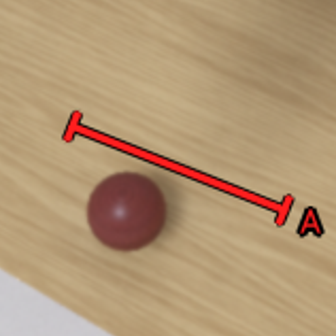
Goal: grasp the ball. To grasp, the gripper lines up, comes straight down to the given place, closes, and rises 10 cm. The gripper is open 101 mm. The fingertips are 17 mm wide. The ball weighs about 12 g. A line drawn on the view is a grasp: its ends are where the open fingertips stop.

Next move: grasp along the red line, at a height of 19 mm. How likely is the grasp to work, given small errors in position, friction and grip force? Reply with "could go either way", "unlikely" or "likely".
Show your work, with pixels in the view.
Open fingertips: (72, 126) and (284, 210)
Way in: clear.
Between the pads: nothing. They close 1 mm to the side of it.
Answer: unlikely
